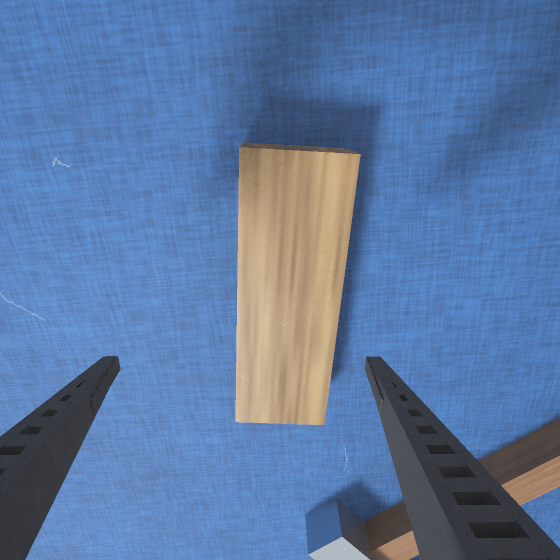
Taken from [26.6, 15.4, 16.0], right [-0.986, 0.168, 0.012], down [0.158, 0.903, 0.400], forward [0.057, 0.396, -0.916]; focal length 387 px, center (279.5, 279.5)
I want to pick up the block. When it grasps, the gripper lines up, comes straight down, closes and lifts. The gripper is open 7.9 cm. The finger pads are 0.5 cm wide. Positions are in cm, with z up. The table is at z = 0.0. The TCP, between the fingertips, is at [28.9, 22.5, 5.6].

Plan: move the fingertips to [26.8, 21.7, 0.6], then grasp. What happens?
It's held firmly, and lifts cleanly.

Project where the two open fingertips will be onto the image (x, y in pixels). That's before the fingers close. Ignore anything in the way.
[203, 270] and [386, 271]

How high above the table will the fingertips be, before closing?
0.6 cm

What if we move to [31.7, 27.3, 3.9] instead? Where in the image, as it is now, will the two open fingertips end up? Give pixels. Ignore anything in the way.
[108, 441] and [298, 441]

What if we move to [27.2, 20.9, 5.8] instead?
[155, 311] and [420, 312]
